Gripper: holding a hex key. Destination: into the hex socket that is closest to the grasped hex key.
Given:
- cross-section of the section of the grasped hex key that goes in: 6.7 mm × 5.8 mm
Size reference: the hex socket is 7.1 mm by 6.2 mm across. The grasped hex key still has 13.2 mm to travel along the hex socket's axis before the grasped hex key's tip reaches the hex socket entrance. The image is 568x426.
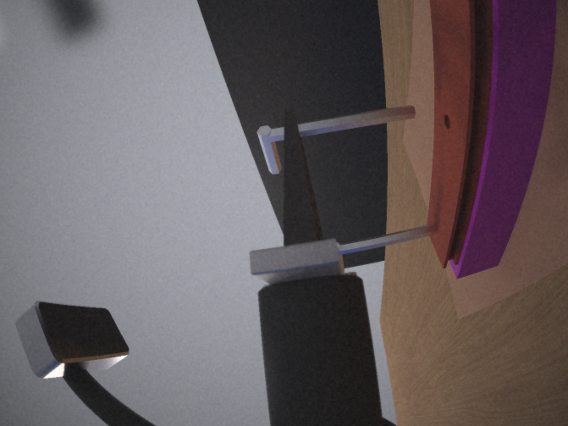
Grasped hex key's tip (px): (413, 111)
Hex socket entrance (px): (447, 121)
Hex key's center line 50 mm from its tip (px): (309, 128)
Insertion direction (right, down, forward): [0.98, -0.19, -0.12]
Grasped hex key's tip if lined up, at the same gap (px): (421, 126)
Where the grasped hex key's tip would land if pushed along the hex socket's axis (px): (438, 106)

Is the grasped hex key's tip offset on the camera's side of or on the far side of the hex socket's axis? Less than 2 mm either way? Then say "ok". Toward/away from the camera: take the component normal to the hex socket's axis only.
Far side

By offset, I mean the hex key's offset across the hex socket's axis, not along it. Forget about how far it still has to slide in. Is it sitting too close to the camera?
No

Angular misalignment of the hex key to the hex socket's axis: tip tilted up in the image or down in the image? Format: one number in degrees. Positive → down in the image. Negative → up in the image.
1

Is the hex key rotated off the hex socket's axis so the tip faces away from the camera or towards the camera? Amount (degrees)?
Away, 3°

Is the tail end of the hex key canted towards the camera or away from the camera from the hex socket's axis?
Towards

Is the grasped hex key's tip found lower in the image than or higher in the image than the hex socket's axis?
Higher

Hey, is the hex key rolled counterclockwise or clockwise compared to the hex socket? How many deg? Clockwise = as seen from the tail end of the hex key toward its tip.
Hard to tell from this view: somewhere between 27° clockwise and 5° counterclockwise. I'd look again from closer, or from another side.
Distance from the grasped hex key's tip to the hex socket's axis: 10 mm
